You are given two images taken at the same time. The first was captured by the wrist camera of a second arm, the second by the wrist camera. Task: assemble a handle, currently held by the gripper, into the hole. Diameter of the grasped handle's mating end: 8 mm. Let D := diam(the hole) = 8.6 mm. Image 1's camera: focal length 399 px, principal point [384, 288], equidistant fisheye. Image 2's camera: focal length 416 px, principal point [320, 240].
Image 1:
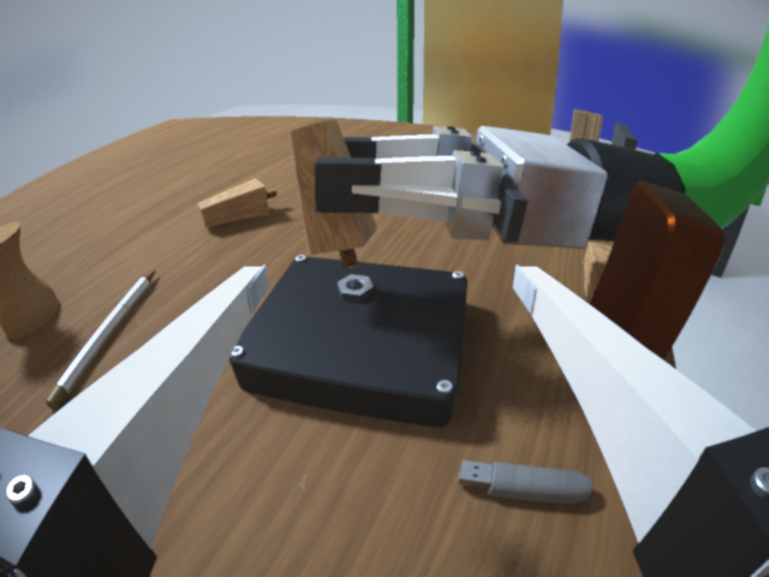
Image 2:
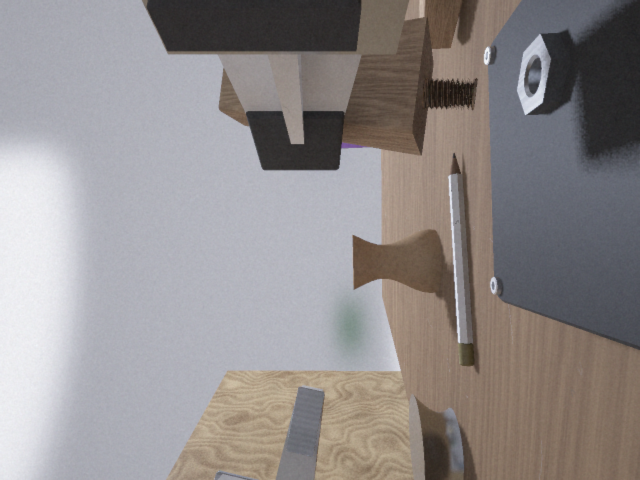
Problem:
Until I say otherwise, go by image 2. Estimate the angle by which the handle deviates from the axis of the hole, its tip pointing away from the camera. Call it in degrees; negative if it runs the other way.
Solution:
-17

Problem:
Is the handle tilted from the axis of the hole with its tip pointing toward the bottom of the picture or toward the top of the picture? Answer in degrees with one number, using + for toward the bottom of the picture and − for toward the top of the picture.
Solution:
+3

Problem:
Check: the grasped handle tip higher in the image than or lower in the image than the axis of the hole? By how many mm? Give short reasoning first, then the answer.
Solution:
Tip at [475, 94], hole at [532, 76]
Gap along the axis ≈ 13.8 mm
Pushed straight in, it lands at [532, 91]
Its miss has a component of 15.9 px toward the bottom of the picture
Scale that way ≈ 4.29 px/mm
Offset = 15.9 / 4.29 = 3.7 mm
So: 3.7 mm lower

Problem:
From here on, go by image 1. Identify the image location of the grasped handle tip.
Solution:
[350, 265]

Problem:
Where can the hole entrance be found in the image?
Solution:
[355, 284]

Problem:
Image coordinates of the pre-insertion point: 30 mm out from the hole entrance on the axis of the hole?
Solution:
[351, 232]

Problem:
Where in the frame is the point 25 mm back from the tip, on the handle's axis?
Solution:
[337, 216]

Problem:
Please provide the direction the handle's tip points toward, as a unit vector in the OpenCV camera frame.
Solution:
[0.22, 0.89, 0.40]

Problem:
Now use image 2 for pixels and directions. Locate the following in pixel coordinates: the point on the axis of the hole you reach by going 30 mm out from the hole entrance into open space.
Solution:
[410, 81]

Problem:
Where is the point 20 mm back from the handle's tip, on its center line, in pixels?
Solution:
[396, 93]

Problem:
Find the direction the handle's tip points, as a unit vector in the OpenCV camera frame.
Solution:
[0.94, 0.12, -0.32]

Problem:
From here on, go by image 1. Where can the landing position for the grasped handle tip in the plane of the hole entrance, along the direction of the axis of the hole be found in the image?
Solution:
[352, 288]
